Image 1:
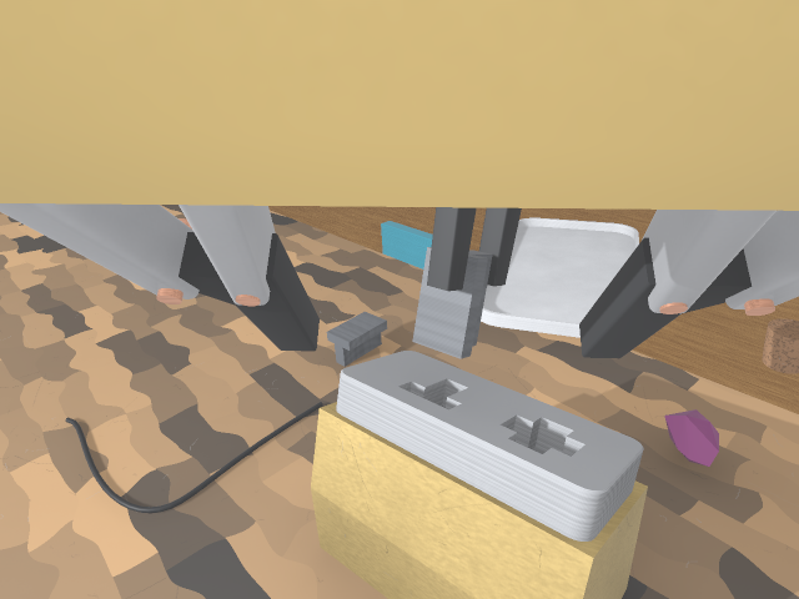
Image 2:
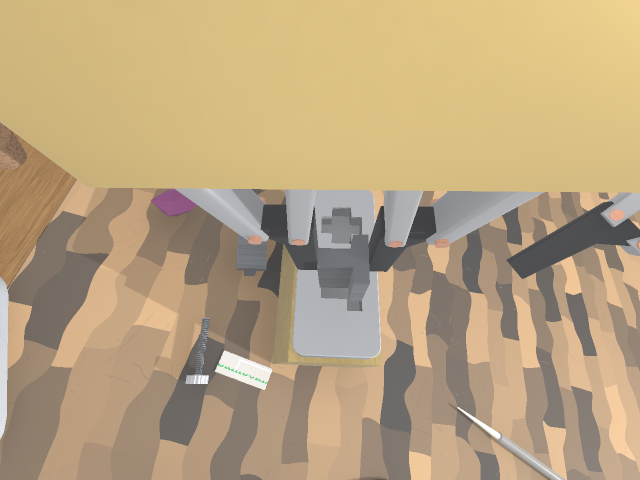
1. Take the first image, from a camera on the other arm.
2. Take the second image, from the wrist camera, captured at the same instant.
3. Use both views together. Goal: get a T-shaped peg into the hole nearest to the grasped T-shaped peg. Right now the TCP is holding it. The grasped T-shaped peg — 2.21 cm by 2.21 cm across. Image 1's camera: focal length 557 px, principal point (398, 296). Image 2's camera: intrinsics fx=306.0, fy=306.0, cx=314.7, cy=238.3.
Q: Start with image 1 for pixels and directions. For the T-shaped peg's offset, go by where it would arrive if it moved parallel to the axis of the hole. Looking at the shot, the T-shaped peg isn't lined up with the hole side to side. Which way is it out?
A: Right
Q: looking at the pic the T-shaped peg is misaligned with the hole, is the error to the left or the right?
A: to the right
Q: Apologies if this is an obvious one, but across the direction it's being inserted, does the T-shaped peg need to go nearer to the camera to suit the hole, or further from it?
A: nearer
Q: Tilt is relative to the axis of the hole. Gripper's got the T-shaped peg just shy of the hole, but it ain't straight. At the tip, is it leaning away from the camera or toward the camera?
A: Toward
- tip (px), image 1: (452, 346)
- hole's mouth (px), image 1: (440, 390)
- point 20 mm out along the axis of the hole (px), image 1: (448, 342)
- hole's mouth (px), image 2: (341, 290)
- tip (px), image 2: (340, 280)
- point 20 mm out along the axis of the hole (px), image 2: (344, 280)
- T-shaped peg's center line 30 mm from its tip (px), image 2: (342, 262)
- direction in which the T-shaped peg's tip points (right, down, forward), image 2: [0.04, 0.39, 0.92]
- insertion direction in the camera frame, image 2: [0.00, 0.41, 0.91]
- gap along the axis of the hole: 18 mm
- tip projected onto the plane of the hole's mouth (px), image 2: (338, 288)
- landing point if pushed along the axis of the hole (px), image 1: (444, 389)
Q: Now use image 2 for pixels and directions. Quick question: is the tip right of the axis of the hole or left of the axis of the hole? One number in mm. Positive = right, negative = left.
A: -2
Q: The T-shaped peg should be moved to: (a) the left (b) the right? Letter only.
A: b
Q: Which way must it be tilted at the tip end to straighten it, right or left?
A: left
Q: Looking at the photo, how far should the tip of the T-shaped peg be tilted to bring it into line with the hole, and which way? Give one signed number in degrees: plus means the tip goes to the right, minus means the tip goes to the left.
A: -2°
